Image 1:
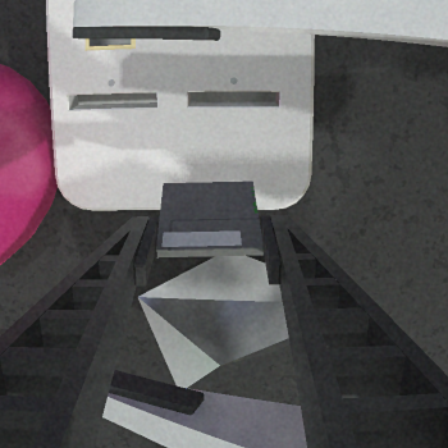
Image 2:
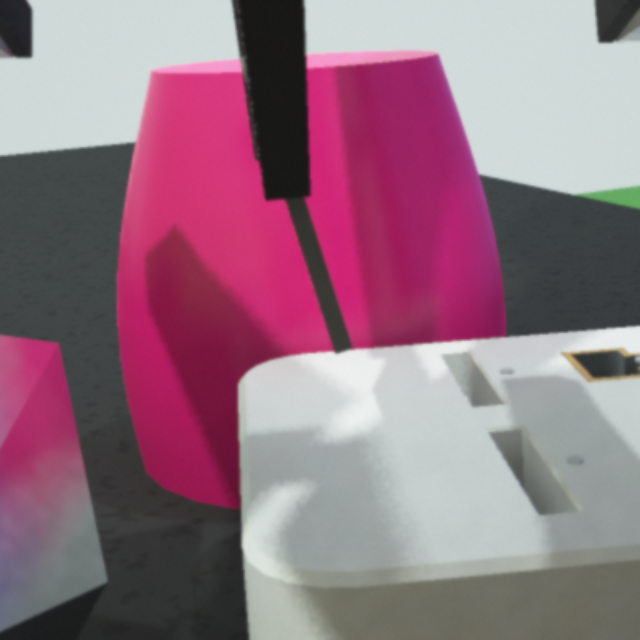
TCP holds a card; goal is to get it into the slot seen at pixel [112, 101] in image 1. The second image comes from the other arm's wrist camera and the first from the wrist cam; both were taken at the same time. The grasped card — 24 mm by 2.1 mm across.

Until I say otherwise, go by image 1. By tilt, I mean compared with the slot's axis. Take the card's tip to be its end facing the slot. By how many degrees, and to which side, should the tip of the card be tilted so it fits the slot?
2.0° to the right

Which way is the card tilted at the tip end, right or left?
Left

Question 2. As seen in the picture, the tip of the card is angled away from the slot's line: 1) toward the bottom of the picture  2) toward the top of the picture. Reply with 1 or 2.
2

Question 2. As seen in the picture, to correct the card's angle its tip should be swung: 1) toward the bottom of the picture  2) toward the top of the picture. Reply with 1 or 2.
1

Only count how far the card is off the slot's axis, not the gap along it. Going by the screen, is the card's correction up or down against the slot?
The correction is up on the screen.

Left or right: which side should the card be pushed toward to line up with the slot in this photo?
left
